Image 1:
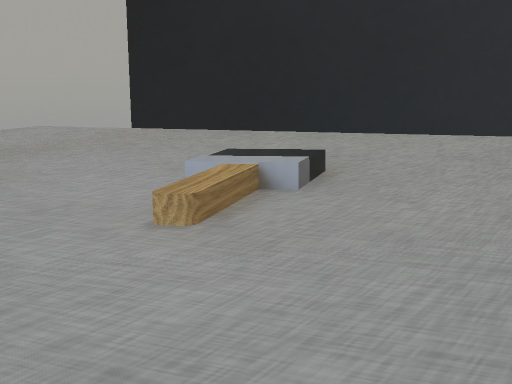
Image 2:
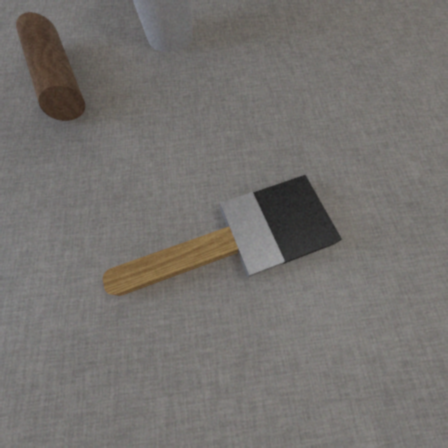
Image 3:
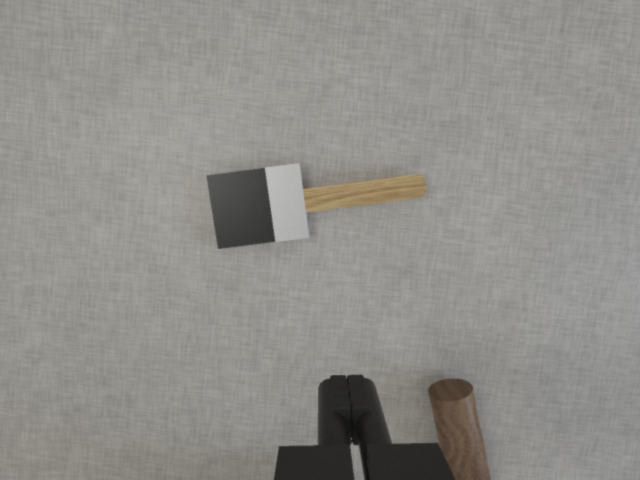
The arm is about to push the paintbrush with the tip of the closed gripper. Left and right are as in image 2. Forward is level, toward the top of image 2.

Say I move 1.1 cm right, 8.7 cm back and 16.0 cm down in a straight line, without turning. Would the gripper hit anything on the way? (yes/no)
yes
